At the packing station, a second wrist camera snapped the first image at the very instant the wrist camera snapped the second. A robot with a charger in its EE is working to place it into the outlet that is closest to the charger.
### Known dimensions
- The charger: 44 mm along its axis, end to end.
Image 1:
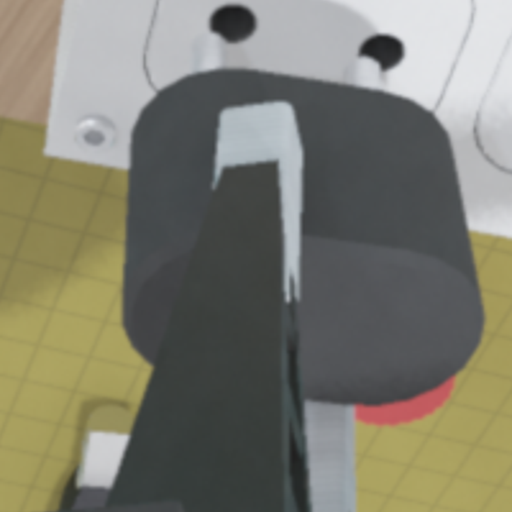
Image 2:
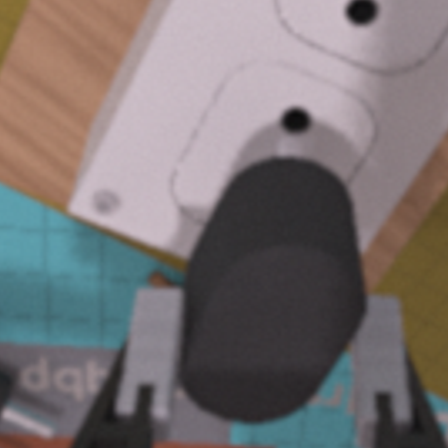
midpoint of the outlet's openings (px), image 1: (308, 38)
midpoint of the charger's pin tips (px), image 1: (285, 57)
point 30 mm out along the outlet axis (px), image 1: (321, 202)
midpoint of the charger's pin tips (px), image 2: (266, 185)
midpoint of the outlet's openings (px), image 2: (272, 160)
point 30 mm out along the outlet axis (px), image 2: (274, 255)
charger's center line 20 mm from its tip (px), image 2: (268, 249)
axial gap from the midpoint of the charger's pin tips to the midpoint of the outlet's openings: 5 mm
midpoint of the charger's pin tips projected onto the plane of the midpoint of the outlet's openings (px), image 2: (266, 172)
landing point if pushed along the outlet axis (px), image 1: (284, 35)
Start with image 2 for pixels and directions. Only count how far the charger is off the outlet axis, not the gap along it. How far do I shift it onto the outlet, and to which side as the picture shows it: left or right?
1 mm to the right
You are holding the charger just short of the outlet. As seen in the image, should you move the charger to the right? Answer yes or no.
Yes
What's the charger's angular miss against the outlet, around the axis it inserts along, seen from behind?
1.9 degrees counterclockwise
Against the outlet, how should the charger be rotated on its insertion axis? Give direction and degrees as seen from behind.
Clockwise 1.9°
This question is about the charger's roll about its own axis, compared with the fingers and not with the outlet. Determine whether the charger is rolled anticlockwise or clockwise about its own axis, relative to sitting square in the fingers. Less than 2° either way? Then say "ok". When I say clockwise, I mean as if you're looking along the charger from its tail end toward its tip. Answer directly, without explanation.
clockwise
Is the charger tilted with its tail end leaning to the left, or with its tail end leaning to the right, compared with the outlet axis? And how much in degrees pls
0.3° right
